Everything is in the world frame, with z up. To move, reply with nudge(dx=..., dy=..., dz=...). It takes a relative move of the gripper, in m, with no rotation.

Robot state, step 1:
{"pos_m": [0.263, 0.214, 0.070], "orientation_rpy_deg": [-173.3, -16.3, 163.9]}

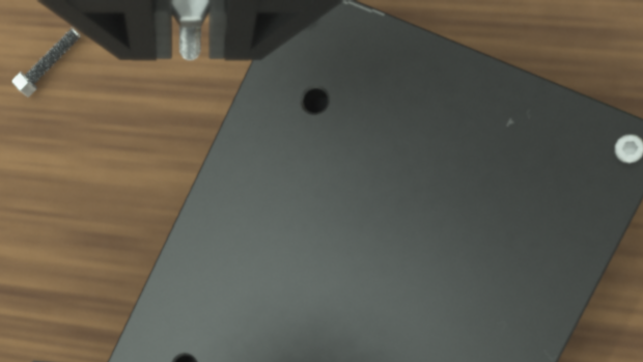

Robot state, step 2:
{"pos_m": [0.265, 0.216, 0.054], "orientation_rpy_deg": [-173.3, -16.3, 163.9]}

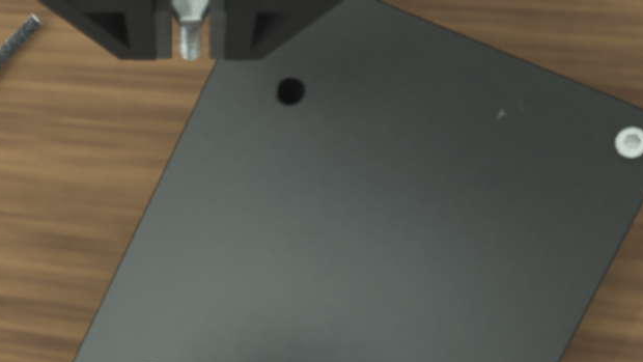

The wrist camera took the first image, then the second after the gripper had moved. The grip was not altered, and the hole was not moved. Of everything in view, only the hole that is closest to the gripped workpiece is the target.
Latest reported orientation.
[-173.3, -16.3, 163.9]
